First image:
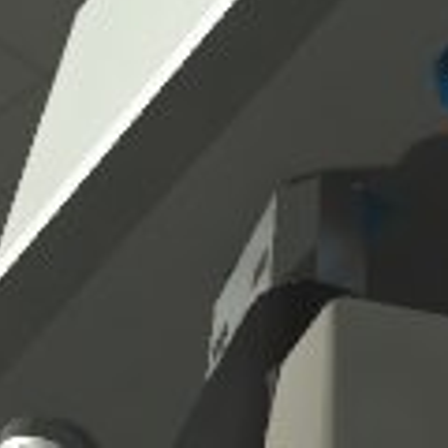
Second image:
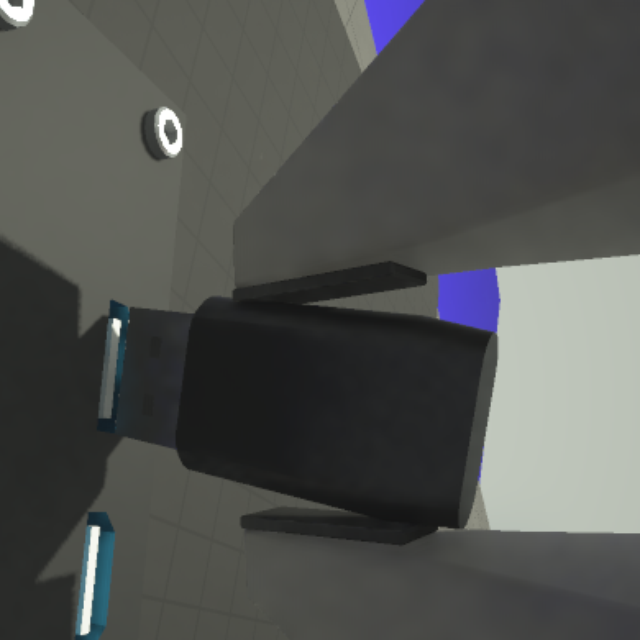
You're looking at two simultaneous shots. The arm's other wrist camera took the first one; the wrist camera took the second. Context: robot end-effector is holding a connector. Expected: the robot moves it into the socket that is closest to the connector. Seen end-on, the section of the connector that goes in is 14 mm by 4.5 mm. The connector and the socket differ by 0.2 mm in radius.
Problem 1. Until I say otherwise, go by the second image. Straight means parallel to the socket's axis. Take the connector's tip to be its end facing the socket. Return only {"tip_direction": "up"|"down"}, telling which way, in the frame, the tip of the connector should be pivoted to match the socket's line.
{"tip_direction": "down"}
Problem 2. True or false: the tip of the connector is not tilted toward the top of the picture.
False
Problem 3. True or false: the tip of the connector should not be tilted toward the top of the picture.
True
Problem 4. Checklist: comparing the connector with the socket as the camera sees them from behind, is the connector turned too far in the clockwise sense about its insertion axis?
No
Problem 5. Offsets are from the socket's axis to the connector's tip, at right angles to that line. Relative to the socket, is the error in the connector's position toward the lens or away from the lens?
Away from the lens
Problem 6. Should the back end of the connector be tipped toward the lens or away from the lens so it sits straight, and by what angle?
Away from the lens, 2.3°
